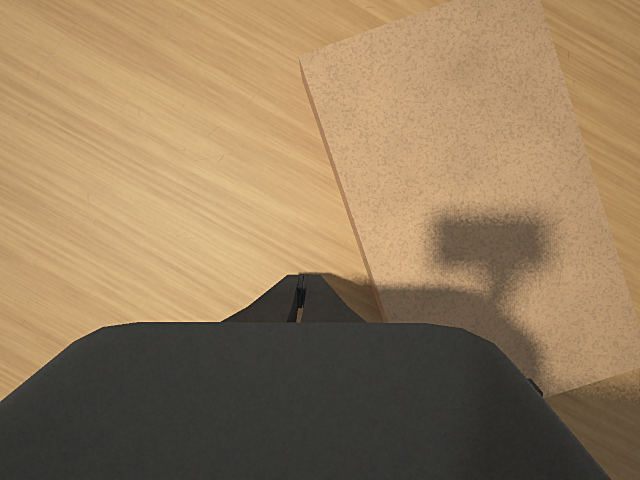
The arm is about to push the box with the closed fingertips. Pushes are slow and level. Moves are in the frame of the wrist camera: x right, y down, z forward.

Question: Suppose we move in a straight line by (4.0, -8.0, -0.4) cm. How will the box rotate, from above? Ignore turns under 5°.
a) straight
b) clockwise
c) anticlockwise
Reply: b
